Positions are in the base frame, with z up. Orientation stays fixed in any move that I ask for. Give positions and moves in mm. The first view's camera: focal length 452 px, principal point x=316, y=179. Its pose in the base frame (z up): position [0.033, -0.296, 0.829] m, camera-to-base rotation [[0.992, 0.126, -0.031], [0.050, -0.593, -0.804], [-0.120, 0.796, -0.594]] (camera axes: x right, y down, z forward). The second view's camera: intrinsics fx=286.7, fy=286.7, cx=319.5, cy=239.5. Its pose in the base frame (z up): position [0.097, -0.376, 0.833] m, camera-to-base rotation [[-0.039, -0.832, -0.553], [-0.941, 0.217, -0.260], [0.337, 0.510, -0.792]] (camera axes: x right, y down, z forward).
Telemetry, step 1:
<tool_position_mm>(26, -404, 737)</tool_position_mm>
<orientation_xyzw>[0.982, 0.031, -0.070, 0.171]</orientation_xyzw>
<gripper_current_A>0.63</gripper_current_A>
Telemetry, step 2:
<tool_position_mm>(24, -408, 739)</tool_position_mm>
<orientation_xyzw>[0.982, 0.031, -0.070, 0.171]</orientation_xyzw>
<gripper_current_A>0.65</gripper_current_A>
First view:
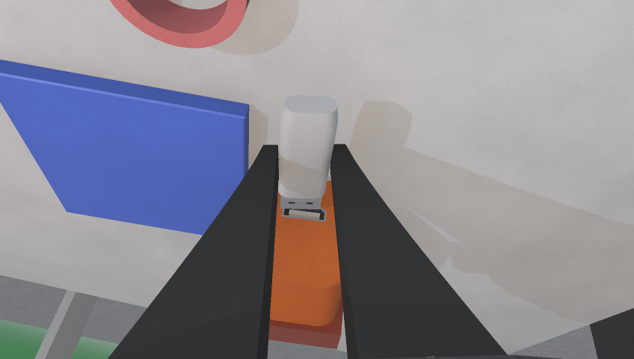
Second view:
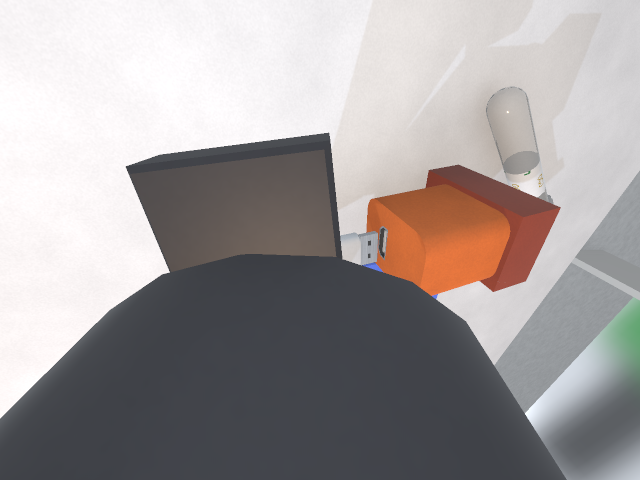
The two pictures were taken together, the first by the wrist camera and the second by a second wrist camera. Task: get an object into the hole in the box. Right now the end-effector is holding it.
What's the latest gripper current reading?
0.65 A
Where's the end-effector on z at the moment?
739
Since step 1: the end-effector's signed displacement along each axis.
(-2, -4, 2)
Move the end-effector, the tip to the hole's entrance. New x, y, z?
(26, -411, 740)
